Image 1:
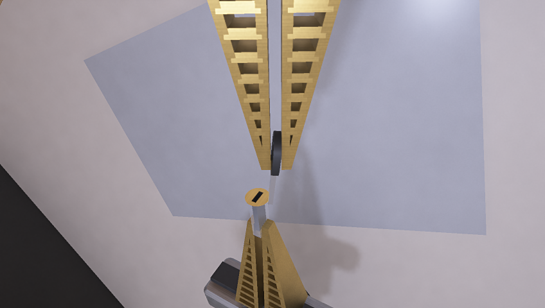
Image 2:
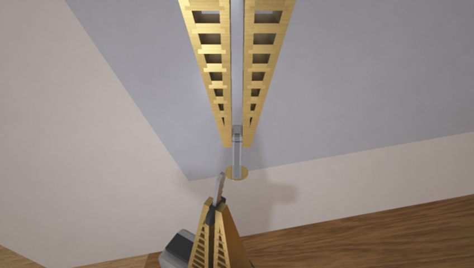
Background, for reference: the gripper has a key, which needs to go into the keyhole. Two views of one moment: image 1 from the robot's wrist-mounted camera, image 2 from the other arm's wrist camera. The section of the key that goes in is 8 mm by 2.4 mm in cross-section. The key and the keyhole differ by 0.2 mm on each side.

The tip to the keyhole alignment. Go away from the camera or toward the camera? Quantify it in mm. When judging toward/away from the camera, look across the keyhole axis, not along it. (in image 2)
away, 0.4 mm
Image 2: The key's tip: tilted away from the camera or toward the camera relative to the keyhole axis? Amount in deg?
toward, 1.5°
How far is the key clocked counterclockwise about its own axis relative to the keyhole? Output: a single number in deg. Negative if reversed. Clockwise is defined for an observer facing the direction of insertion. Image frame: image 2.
29.0
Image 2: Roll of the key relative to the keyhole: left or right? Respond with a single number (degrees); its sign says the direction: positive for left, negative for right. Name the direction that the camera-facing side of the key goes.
29.0
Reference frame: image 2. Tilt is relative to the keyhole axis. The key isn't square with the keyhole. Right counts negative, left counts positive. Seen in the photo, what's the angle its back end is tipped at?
8.4°
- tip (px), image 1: (270, 202)
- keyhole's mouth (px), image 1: (257, 196)
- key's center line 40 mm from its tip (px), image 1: (276, 144)
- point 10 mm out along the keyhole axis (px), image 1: (255, 183)
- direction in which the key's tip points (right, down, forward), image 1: [-0.08, 0.75, 0.65]
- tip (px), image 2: (222, 173)
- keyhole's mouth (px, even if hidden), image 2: (236, 172)
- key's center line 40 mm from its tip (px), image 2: (214, 215)
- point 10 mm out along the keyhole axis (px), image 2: (236, 184)
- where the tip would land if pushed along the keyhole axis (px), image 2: (222, 172)
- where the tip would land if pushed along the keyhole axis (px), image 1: (270, 202)
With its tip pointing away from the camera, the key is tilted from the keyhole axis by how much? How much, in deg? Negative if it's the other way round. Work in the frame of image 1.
3.9
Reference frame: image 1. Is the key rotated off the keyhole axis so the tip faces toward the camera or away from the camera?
away
